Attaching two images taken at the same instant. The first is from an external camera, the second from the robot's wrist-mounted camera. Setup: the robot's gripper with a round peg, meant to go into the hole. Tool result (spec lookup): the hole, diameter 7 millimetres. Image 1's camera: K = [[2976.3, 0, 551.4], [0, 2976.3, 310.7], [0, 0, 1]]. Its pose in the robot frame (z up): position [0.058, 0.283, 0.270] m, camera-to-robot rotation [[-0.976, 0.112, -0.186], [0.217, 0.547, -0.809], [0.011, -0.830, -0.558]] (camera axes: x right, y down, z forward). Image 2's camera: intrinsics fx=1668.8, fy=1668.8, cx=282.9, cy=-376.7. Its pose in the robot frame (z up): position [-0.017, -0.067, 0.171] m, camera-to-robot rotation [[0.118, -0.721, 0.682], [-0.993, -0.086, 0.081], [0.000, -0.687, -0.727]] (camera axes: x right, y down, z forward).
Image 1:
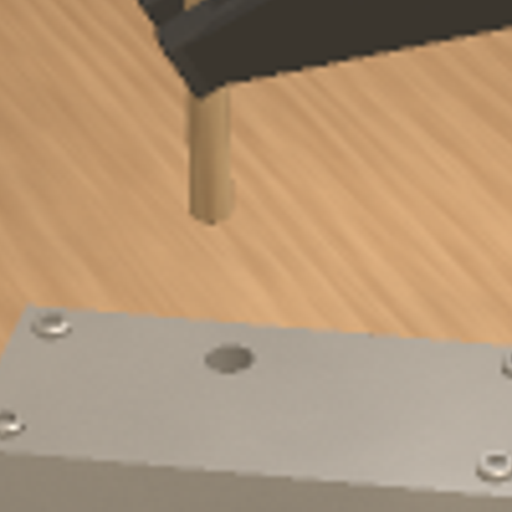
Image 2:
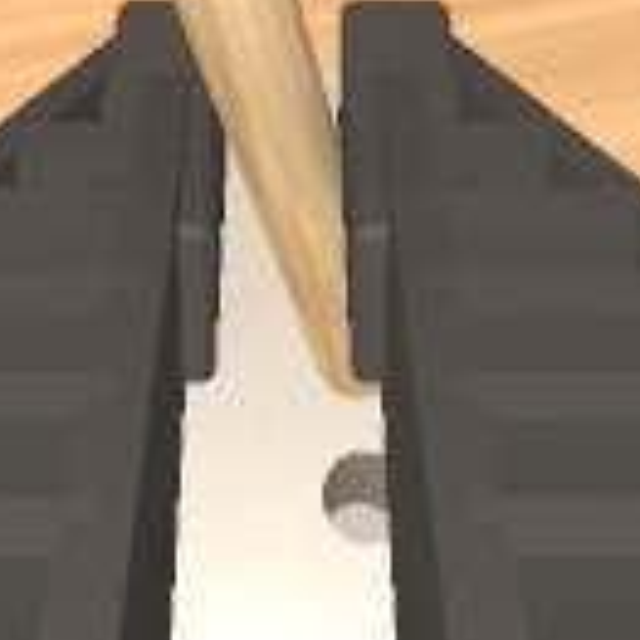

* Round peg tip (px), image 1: (211, 212)
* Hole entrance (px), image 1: (229, 359)
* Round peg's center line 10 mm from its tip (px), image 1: (209, 157)
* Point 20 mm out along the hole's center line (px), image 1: (222, 241)
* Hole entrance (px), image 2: (365, 497)
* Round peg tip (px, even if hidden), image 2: (359, 358)
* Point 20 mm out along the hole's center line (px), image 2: (375, 411)
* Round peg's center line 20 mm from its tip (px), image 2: (318, 238)
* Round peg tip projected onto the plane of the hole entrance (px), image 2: (348, 475)
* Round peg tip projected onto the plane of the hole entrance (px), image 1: (220, 366)
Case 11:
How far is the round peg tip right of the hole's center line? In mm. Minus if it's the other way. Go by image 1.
-1.3
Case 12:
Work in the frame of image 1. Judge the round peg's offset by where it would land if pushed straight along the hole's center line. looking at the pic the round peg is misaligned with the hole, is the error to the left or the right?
to the left
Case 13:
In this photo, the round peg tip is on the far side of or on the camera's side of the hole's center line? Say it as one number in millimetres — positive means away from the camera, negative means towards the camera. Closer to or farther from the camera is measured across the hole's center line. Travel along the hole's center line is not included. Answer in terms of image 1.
-1.6
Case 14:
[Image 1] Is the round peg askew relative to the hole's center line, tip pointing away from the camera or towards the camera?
Away
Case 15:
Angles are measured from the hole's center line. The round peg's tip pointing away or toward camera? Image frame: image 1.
away
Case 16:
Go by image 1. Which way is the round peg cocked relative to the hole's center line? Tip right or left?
Left
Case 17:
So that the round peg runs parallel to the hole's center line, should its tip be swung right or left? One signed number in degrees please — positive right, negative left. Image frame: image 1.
+2
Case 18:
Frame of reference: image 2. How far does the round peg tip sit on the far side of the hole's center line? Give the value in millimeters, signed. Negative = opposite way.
+1.4
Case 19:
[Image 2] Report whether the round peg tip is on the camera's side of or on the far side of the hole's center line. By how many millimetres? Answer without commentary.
1.4 mm to the far side
